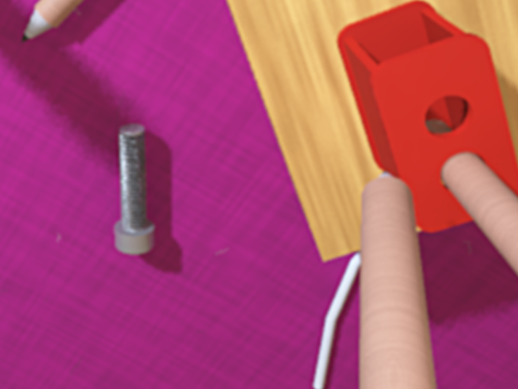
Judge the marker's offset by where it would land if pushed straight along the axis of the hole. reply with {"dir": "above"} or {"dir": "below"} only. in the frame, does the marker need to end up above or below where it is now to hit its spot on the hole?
{"dir": "above"}
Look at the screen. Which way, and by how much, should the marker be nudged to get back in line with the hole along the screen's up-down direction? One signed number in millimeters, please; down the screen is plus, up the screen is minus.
-9.5 mm
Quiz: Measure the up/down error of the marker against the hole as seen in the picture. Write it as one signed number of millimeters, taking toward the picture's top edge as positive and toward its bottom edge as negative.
-9.5 mm
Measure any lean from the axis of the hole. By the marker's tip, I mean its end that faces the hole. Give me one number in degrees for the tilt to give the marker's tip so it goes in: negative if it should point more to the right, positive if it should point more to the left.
+14.2°
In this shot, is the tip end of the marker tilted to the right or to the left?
It's tilted to the right.
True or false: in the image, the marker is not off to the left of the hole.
False
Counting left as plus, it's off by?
23.2 mm
